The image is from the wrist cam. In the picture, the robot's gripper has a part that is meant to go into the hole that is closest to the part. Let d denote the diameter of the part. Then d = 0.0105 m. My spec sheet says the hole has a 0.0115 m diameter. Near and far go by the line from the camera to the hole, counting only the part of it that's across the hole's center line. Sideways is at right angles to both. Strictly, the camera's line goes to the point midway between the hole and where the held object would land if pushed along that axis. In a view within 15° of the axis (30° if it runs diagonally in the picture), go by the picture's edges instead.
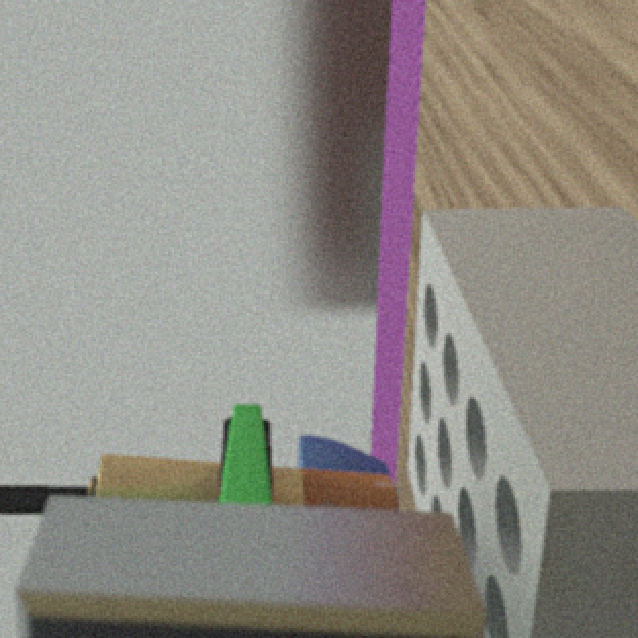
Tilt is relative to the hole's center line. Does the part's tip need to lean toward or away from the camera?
It needs to lean toward the camera.

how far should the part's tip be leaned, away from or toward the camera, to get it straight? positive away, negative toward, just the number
-7°

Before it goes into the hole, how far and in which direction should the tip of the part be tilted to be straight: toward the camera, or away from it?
7° toward the camera

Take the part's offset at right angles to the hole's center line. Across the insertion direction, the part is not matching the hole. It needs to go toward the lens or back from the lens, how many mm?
Back from the lens, 2.6 mm.

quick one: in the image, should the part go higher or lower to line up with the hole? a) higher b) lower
b

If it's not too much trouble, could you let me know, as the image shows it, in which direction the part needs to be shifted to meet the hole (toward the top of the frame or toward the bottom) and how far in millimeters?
Toward the bottom of the frame, 2.0 mm

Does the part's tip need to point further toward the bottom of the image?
No
